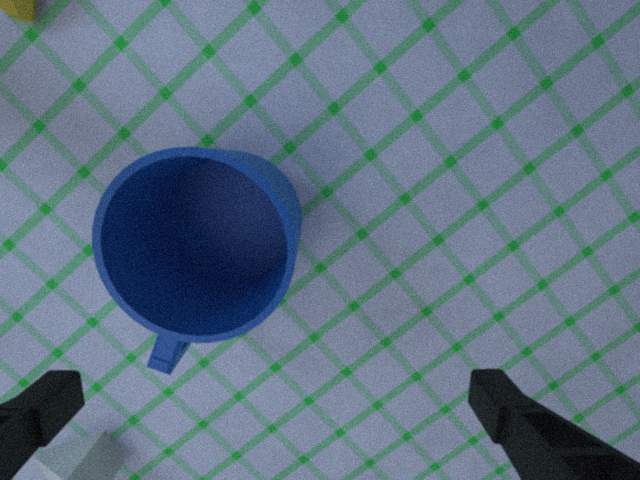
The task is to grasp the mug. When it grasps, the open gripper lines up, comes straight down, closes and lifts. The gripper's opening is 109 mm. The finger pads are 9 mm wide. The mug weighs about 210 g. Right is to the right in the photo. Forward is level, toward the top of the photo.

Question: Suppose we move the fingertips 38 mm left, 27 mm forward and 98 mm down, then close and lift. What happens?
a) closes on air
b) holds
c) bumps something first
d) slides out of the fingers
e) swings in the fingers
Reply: b
